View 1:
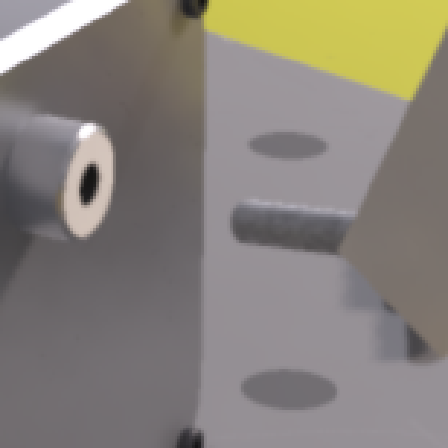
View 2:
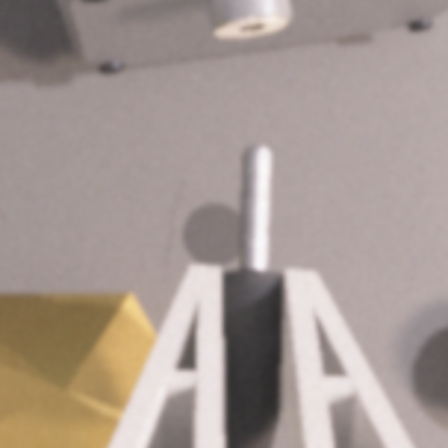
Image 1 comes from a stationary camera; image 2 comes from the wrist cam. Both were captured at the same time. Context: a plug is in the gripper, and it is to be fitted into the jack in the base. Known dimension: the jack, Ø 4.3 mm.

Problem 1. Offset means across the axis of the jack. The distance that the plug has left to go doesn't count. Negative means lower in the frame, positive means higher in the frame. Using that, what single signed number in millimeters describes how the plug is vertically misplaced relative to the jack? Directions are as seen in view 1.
-0.6 mm
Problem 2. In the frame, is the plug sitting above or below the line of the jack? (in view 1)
Below
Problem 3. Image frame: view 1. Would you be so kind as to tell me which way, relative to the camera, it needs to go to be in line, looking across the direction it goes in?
Away from the camera
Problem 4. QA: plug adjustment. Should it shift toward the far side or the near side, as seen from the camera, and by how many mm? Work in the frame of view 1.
Far side, 1.6 mm
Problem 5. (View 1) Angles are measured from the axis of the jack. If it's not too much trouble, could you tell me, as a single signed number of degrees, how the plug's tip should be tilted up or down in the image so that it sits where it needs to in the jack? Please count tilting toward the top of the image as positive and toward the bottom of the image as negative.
+4°
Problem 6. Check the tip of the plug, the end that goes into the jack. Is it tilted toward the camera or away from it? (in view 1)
Away from it
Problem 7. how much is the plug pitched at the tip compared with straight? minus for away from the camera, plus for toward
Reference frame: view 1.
-14°
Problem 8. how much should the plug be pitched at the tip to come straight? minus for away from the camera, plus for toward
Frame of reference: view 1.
+14°
